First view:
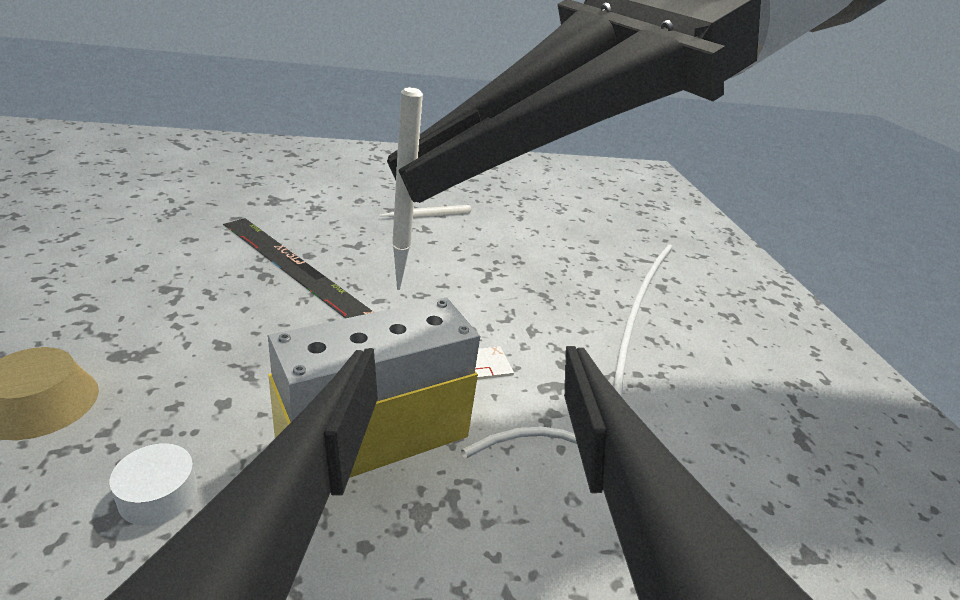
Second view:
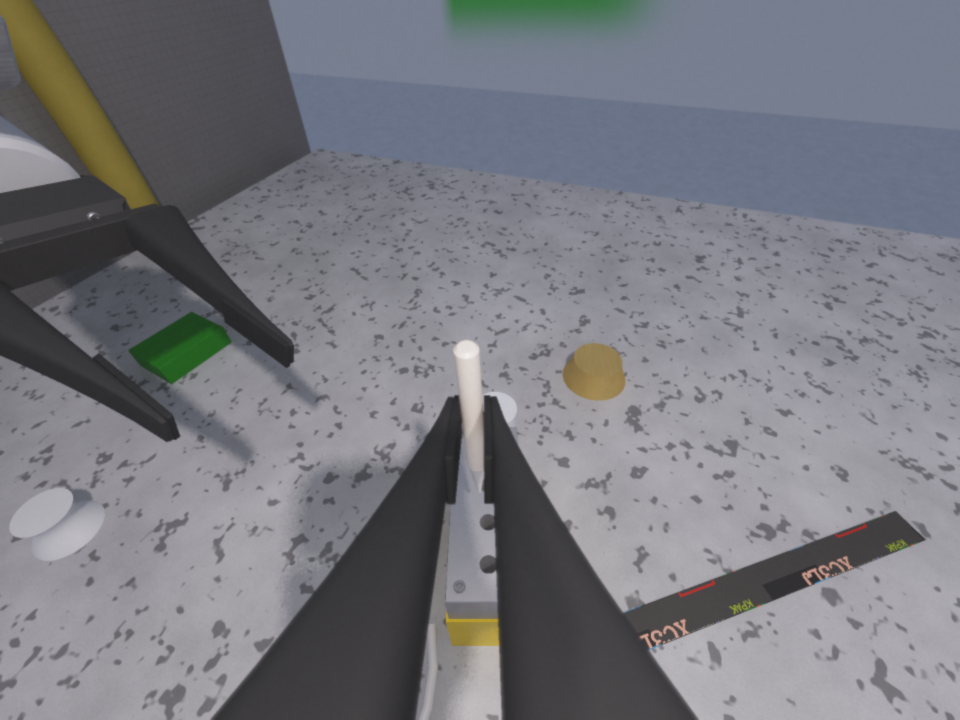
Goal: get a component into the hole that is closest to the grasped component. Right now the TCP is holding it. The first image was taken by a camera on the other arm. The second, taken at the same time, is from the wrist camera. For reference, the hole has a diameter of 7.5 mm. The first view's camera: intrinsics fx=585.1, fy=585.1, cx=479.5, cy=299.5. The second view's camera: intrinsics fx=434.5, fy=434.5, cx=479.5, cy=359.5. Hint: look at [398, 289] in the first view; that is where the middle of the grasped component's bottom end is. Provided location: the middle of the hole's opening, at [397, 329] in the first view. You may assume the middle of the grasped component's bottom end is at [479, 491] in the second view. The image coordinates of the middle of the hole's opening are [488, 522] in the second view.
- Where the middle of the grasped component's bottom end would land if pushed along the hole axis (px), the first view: [396, 334]
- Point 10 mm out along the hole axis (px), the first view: [398, 310]
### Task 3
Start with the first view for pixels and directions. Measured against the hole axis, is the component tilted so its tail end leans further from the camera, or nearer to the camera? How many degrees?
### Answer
2 degrees nearer
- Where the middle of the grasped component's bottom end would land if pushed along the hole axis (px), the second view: [480, 517]
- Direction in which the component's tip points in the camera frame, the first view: [-0.14, 0.81, 0.57]
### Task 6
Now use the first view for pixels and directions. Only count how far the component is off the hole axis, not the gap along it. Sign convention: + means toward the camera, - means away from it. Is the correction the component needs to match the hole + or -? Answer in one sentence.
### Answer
The correction is -.
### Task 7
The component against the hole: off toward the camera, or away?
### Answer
toward the camera
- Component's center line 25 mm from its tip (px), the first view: [402, 235]
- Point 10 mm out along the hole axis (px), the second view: [488, 511]
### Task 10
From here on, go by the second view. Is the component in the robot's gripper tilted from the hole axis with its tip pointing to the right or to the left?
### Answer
Right
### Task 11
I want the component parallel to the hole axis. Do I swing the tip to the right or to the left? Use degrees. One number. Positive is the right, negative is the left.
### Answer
-2
